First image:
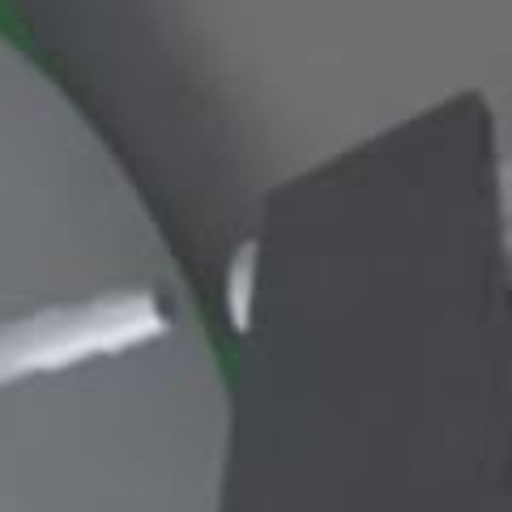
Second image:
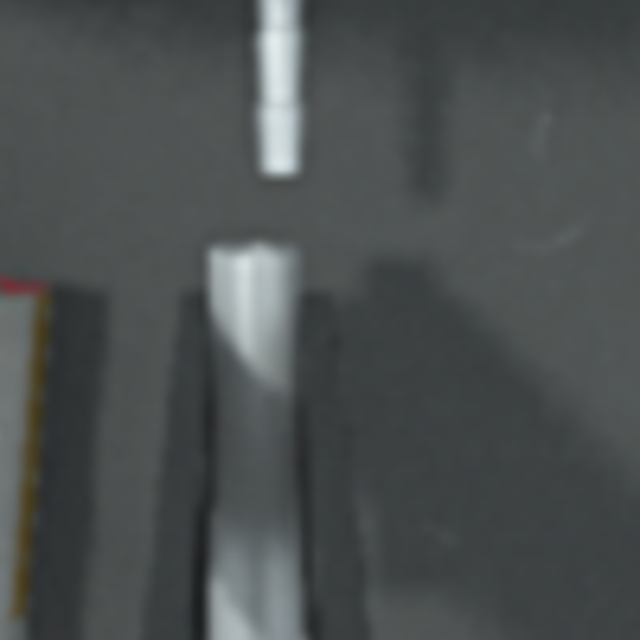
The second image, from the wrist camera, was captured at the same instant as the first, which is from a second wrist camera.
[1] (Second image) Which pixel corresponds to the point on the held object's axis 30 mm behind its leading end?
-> (257, 564)

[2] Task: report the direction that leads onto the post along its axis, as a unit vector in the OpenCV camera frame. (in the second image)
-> [0.00, -1.00, 0.04]

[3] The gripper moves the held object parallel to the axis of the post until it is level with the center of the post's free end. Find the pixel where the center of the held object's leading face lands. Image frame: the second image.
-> (254, 170)

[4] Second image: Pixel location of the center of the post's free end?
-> (280, 171)

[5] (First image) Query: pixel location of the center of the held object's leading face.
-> (258, 296)

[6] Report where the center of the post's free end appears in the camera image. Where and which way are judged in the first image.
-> (166, 304)

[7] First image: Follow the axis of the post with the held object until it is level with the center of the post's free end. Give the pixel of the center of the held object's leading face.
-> (186, 317)

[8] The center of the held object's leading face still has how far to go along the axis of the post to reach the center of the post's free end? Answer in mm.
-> 8 mm

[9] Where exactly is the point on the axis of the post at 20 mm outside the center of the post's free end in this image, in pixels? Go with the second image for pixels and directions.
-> (280, 380)

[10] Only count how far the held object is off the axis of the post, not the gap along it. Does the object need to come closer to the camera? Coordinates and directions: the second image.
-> Yes.

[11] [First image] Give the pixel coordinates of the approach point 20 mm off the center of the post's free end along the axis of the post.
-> (360, 245)

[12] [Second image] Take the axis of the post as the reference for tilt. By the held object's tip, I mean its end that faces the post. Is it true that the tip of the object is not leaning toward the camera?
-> Yes

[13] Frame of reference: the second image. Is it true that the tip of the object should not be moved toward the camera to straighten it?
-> No

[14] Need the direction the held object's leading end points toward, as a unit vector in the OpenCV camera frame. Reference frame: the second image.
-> [-0.01, -1.00, 0.07]

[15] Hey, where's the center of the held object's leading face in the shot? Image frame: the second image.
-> (254, 249)
